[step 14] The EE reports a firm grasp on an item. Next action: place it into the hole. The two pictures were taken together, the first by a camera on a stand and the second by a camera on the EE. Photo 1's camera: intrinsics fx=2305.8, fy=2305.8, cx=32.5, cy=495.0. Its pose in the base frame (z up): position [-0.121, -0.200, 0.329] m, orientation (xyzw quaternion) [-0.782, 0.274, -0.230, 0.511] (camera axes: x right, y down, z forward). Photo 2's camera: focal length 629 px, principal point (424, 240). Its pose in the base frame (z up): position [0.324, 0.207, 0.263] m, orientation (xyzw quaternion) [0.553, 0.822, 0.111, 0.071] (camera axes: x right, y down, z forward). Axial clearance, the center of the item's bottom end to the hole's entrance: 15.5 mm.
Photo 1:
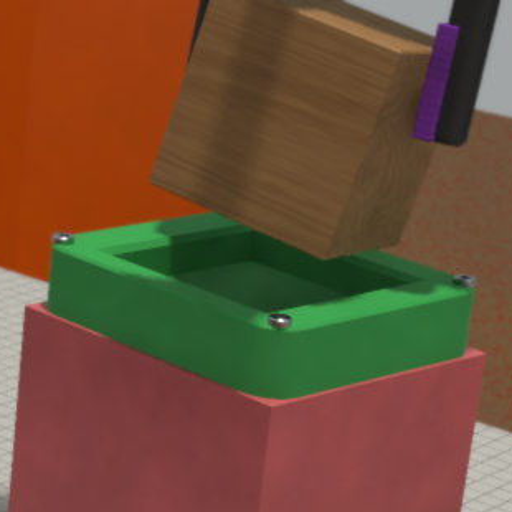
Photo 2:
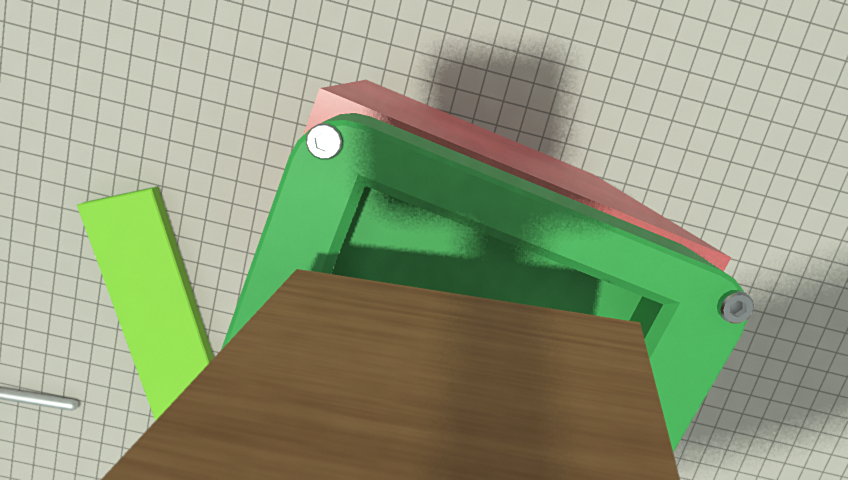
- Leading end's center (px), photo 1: (275, 215)
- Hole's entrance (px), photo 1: (260, 264)
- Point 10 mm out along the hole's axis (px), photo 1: (264, 232)
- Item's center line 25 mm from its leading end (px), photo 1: (304, 135)
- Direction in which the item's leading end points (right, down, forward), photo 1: [-0.30, 0.89, 0.34]
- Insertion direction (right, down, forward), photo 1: [-0.08, 0.92, 0.37]
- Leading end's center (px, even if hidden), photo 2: (446, 431)
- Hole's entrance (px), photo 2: (455, 388)
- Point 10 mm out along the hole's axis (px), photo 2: (457, 413)
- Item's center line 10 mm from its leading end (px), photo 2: (437, 468)
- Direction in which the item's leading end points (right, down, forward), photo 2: [0.19, -0.36, 0.91]
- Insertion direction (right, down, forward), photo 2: [-0.01, -0.26, 0.97]
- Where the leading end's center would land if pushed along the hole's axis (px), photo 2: (443, 390)
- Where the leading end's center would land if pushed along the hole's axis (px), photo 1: (269, 265)
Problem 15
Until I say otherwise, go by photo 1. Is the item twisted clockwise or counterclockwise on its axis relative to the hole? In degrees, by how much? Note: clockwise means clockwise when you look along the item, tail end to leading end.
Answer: 17° counterclockwise
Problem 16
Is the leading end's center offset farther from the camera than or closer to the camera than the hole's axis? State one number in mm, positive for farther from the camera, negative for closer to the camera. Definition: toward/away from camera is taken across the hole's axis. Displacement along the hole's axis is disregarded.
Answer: -0.3
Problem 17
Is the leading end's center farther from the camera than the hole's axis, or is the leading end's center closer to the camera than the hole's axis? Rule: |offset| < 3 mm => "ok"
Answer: ok
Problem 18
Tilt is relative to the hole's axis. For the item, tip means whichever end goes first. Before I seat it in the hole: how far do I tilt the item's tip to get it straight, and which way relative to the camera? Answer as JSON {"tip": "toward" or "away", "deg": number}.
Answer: {"tip": "away", "deg": 2}
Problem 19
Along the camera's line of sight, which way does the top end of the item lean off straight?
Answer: Away from the camera
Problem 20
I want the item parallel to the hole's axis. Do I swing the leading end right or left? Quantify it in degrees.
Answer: 13° right
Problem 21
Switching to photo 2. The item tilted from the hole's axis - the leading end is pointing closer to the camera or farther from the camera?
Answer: Closer
